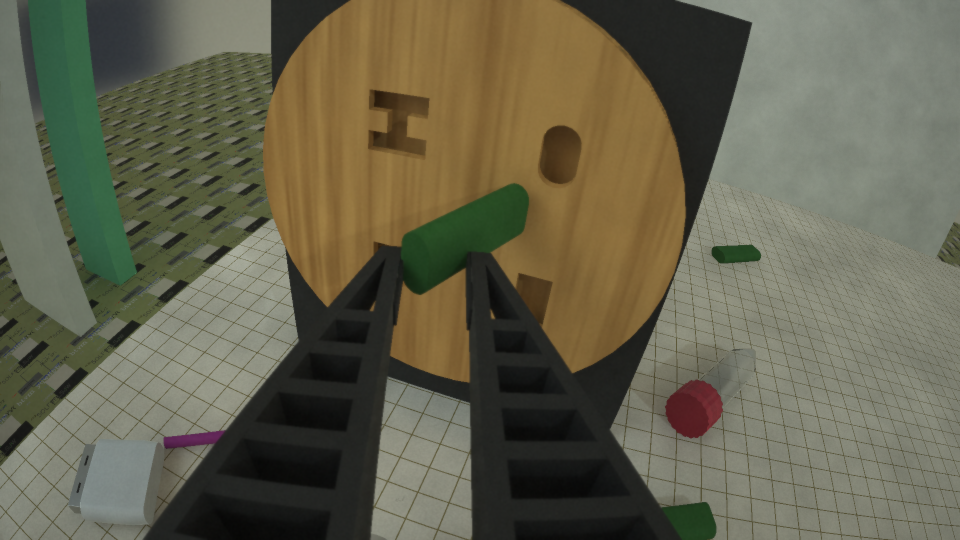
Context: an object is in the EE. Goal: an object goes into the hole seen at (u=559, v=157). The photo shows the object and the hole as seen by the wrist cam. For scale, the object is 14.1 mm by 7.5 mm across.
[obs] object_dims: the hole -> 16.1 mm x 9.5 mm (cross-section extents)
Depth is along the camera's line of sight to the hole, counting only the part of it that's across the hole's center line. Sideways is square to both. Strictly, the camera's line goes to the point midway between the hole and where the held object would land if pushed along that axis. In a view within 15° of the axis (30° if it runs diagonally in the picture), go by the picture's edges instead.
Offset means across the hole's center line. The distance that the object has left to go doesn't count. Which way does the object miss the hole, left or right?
left

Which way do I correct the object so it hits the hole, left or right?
right

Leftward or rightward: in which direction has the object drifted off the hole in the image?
Leftward

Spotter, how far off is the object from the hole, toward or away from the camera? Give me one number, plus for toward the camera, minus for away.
-16.7 mm

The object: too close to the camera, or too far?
Too far

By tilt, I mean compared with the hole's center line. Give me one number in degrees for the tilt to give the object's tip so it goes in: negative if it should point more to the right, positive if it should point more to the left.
+19.6°
